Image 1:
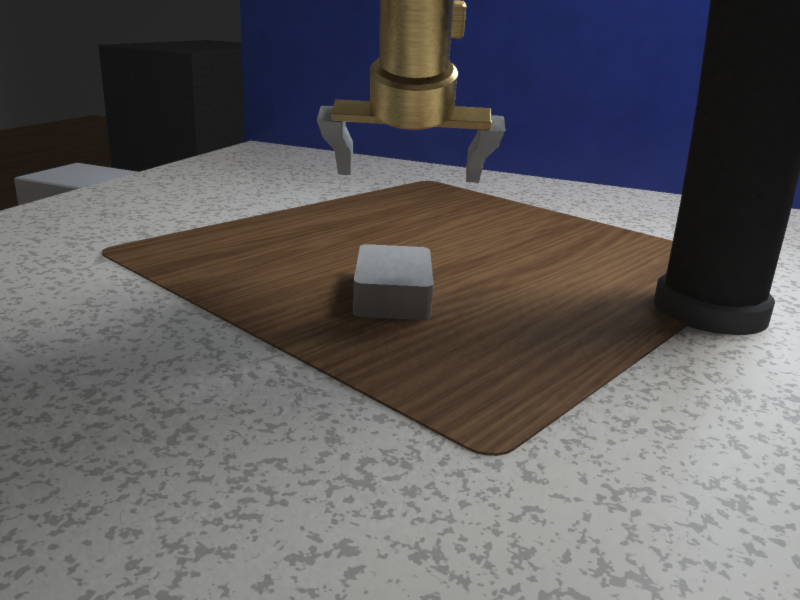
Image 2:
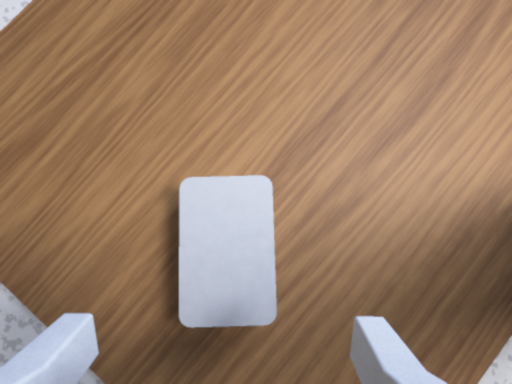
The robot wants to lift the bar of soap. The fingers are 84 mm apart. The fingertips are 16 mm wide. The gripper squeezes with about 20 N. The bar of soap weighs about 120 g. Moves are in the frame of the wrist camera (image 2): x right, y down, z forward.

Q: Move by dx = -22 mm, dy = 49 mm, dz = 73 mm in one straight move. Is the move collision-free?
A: Yes.

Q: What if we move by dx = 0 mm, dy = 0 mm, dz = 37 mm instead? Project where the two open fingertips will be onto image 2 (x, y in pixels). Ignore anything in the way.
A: (143, 292) and (323, 294)
